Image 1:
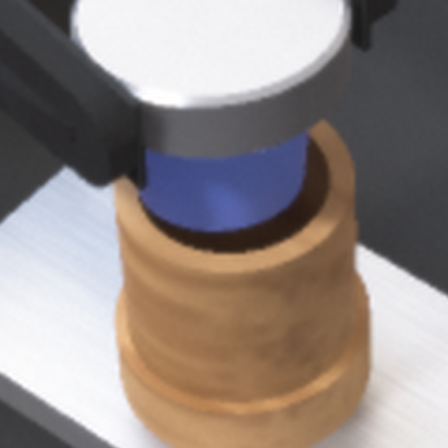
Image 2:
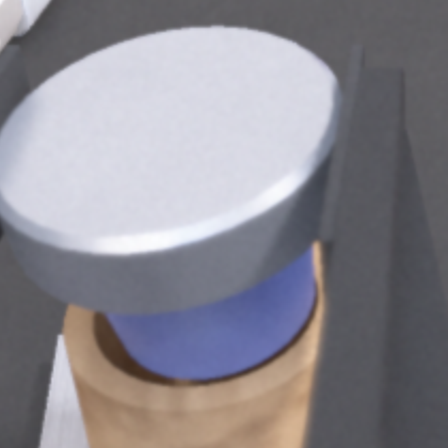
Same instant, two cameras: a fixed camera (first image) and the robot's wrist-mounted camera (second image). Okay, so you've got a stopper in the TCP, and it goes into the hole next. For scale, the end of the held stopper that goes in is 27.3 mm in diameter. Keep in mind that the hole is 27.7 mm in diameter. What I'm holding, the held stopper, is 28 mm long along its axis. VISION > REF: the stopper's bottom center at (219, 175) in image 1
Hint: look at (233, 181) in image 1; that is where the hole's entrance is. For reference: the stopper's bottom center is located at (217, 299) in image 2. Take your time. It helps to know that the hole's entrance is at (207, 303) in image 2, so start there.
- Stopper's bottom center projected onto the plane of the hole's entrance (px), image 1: (219, 183)
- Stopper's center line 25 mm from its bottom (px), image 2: (172, 142)

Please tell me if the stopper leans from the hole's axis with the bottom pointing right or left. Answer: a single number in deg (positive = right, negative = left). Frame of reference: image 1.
0
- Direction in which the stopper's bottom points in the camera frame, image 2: [0.07, 0.82, 0.57]

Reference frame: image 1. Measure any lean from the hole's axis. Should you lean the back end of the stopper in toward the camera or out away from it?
toward
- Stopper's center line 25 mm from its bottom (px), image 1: (210, 31)
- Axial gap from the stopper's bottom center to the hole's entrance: 1.6 mm
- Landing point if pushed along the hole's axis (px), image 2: (219, 309)
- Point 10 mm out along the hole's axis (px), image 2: (198, 240)

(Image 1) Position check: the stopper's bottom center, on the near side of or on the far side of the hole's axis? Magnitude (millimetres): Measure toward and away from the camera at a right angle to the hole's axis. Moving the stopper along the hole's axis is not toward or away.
Near side, 0.1 mm
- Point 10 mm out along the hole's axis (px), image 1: (230, 131)

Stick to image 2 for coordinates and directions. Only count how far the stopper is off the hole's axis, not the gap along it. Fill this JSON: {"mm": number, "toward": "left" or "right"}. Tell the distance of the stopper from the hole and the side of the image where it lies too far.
{"mm": 1.3, "toward": "right"}
